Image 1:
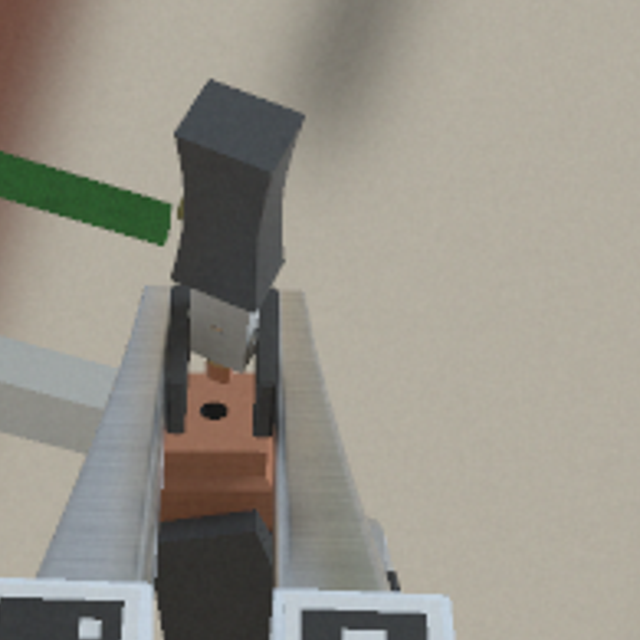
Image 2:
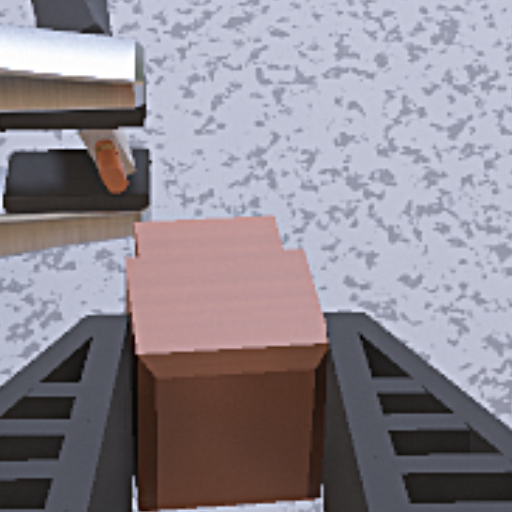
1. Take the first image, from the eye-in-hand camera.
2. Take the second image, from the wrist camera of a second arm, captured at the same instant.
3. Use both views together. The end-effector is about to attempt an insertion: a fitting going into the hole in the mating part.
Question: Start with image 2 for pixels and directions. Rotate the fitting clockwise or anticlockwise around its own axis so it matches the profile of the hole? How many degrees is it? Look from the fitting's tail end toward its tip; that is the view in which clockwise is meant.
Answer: Anticlockwise, 25 degrees

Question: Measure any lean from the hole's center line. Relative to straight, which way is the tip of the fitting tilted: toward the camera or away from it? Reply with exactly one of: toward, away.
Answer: away

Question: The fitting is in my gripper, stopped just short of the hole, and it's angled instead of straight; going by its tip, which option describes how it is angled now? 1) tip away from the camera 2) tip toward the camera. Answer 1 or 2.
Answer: 1

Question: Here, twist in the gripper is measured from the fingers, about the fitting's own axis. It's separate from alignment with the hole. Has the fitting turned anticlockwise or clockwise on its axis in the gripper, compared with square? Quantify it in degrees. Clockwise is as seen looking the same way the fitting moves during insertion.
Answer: Clockwise, 23 degrees

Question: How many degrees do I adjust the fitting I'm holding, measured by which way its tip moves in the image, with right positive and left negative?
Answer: -4°

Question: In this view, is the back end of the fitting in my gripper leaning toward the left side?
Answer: Yes

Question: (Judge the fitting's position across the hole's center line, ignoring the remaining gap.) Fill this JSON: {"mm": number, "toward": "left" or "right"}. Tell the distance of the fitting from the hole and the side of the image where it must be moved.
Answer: {"mm": 7.3, "toward": "right"}

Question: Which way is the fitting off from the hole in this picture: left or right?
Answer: left

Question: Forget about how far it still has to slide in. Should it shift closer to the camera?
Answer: No

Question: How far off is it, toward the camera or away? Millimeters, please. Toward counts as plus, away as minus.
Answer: +1.1 mm
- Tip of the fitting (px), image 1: (219, 374)
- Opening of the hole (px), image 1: (214, 411)
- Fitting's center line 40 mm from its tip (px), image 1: (235, 176)
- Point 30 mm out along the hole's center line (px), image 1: (219, 278)
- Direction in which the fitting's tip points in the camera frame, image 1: [-0.05, 0.59, 0.80]
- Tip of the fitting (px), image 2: (114, 179)
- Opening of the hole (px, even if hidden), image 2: (203, 282)
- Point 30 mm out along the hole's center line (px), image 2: (173, 129)
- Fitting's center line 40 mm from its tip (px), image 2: (69, 9)
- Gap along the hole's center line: 19.6 mm
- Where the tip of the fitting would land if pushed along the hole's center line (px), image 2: (128, 285)
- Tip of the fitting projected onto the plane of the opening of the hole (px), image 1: (215, 455)

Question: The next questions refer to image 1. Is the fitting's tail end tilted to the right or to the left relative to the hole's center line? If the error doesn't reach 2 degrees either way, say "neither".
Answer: neither

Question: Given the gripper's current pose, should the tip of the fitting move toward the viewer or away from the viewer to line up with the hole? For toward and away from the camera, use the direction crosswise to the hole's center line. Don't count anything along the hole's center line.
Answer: Away

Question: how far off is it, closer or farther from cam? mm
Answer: closer, 7.4 mm

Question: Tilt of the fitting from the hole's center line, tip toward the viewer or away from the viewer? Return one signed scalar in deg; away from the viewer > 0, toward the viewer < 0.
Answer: 4

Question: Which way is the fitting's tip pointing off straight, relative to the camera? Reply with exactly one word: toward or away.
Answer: away
